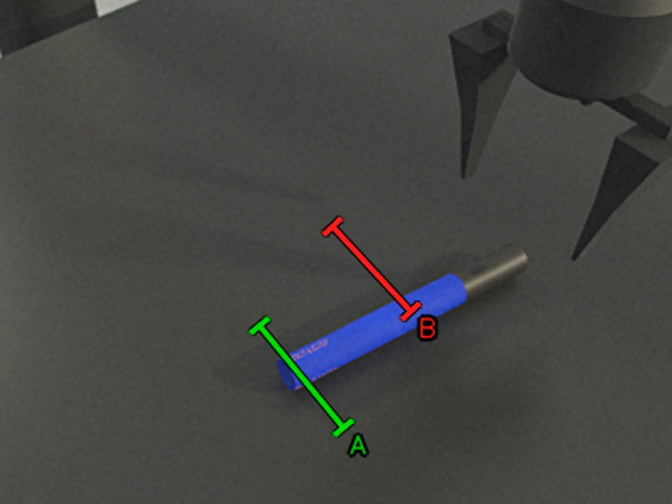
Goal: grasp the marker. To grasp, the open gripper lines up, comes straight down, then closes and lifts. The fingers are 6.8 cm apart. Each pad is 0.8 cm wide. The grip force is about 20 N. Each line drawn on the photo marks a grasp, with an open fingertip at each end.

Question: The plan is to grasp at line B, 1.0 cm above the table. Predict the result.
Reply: A finger hits the marker on the way in.
